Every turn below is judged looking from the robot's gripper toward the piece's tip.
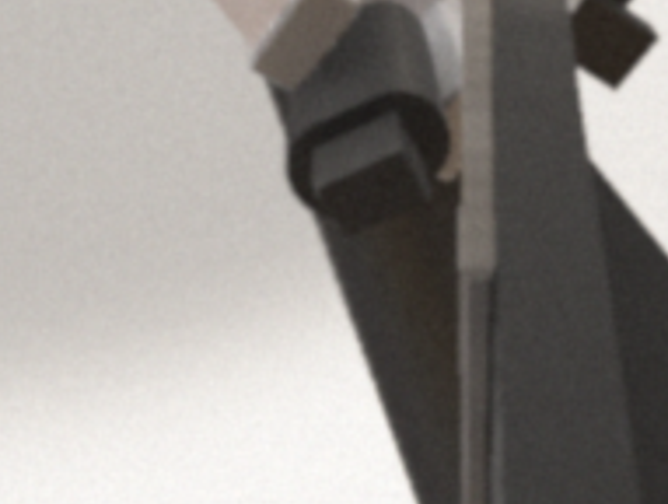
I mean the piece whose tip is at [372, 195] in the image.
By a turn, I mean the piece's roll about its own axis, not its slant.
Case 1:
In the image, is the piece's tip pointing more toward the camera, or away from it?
Toward

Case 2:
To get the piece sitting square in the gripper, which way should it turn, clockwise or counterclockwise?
Clockwise
